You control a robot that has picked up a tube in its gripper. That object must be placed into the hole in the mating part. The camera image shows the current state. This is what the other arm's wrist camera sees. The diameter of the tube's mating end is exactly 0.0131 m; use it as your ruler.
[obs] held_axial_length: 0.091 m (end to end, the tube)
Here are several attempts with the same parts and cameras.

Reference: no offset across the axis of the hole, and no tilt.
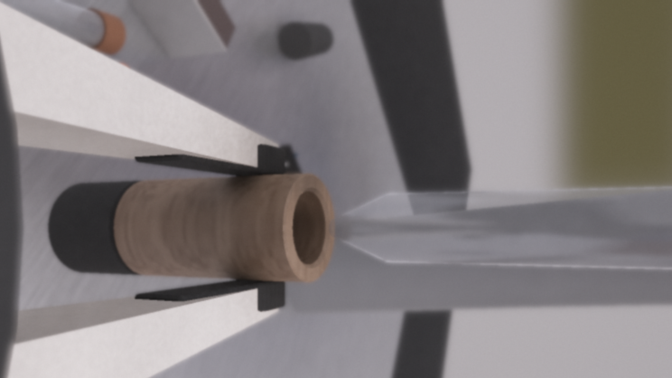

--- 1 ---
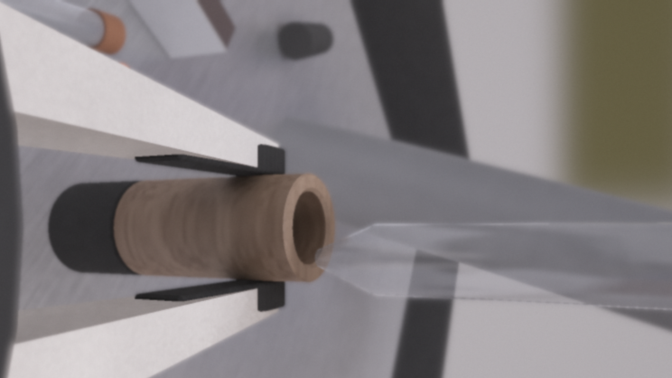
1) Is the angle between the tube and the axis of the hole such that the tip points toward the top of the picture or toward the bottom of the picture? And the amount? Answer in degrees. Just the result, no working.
0.0°
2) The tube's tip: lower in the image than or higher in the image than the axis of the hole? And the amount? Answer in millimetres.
6 mm lower
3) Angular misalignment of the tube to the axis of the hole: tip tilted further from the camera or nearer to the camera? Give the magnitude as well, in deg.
0.0°
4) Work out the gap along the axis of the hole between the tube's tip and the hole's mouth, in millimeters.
4

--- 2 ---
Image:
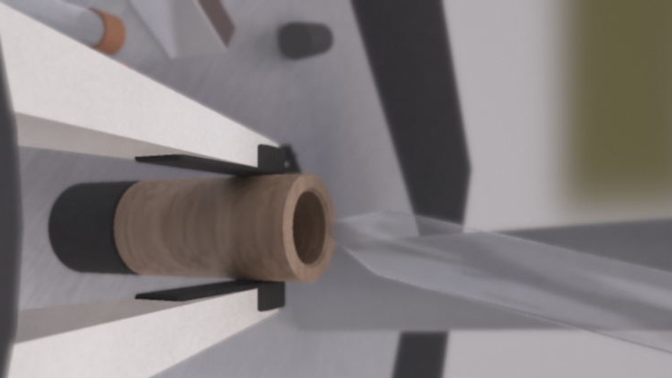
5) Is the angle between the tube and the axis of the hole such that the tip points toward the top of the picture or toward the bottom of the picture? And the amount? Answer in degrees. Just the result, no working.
12.8° up
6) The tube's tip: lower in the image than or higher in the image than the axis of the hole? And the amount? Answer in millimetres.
0 mm
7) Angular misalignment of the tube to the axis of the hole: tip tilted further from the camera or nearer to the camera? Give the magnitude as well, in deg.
2.0° nearer
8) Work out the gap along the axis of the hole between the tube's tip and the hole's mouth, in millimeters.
3

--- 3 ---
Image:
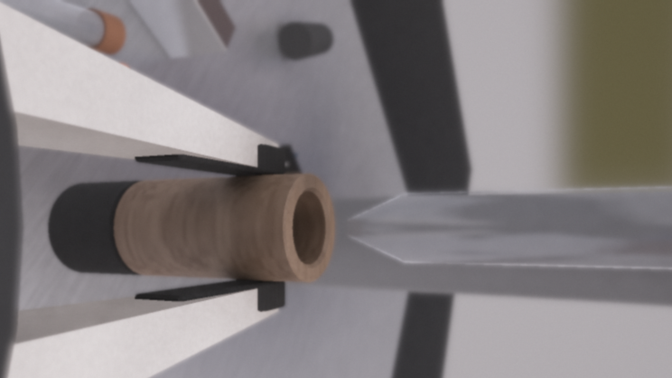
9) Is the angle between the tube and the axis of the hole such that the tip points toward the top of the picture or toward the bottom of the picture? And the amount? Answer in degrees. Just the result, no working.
0.0°
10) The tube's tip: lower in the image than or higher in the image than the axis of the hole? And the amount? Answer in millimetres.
0 mm
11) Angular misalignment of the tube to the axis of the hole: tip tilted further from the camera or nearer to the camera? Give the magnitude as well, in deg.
0.0°
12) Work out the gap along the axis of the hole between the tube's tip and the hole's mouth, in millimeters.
8

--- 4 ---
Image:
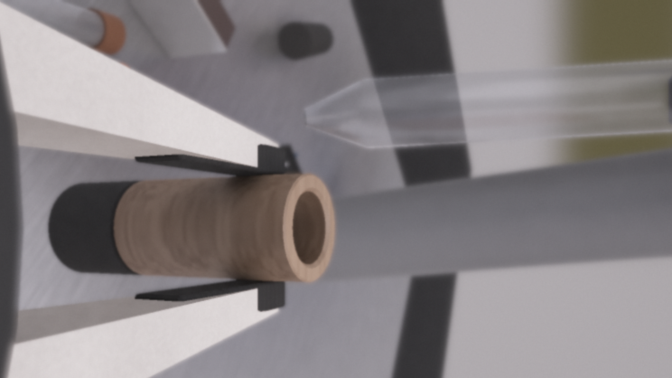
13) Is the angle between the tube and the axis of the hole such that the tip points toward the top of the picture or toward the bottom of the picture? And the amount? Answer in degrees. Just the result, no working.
0.6° down
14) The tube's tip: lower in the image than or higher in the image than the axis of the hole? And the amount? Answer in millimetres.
22 mm higher
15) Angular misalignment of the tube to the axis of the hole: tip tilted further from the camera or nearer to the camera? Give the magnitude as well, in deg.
19.8° nearer
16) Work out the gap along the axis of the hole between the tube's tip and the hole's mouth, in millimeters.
1

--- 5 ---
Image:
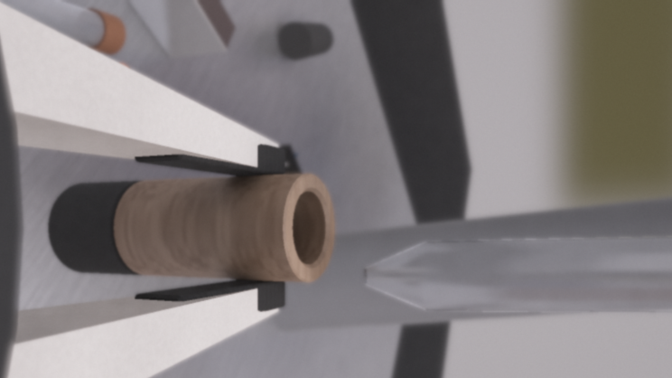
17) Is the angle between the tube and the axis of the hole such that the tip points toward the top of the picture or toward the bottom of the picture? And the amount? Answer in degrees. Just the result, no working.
1.8° down
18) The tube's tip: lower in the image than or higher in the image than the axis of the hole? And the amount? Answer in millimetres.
9 mm lower
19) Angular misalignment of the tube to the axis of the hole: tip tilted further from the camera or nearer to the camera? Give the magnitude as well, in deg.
10.2° nearer
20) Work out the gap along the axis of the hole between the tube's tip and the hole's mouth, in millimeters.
12

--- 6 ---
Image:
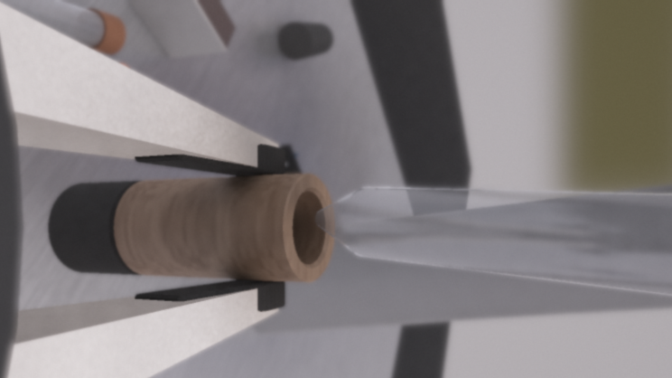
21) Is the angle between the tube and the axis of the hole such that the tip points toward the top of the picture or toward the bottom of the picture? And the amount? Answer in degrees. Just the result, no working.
3.5° up
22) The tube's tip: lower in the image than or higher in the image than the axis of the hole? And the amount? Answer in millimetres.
2 mm higher
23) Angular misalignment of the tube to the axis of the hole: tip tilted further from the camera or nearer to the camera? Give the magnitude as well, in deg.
17.4° further
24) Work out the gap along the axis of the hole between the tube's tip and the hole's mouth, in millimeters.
2

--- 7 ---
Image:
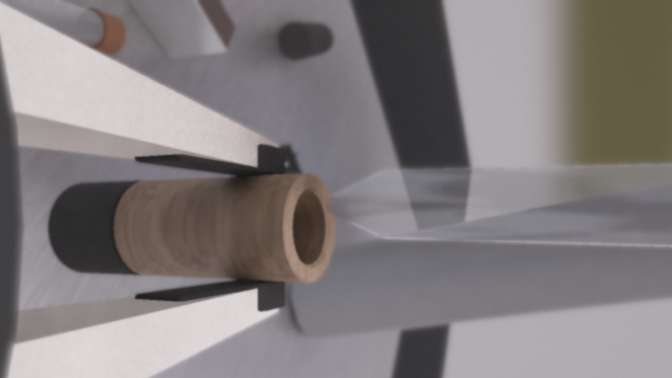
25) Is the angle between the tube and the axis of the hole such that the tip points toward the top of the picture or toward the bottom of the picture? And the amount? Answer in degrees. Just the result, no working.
1.1° up
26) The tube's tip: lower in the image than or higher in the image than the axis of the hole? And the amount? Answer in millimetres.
5 mm higher
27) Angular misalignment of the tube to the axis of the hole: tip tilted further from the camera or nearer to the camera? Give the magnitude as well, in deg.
0.2° nearer
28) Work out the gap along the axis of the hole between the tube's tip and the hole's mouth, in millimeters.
4
